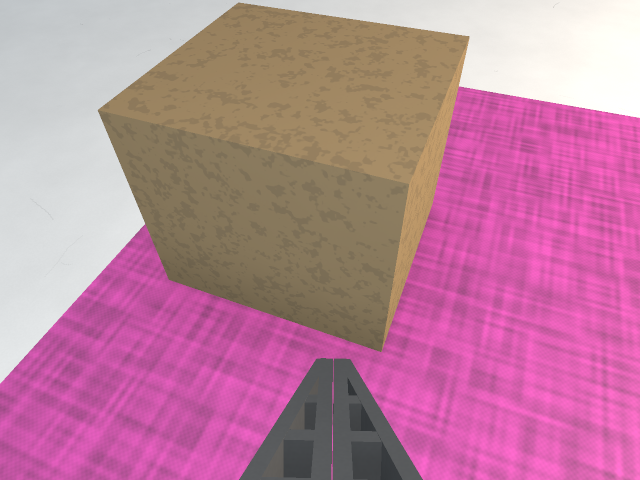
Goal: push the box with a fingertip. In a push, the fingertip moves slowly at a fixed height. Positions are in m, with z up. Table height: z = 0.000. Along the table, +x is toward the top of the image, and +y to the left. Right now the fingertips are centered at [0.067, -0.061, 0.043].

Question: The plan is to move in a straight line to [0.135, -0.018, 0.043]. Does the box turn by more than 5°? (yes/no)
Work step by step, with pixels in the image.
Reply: The push goes from [333, 386] to [211, 210].
In the image, it goes mostly up.
The center of mass is at [306, 168].
The push's line passes left of the center of mass.
Pushing up, left of the center of mass, turns it clockwise.
Answer: yes

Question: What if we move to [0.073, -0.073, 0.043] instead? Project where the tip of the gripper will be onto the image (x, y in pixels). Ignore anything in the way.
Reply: [374, 364]

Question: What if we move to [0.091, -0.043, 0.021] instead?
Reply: [276, 347]
